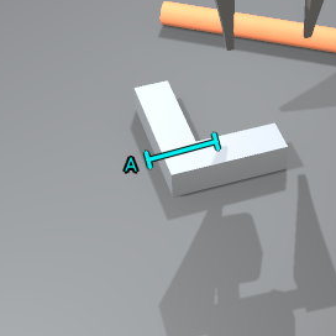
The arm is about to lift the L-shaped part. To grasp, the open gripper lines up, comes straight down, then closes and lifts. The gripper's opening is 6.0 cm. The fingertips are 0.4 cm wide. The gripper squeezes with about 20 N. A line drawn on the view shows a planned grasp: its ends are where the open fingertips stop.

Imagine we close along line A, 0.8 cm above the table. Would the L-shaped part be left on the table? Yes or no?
No
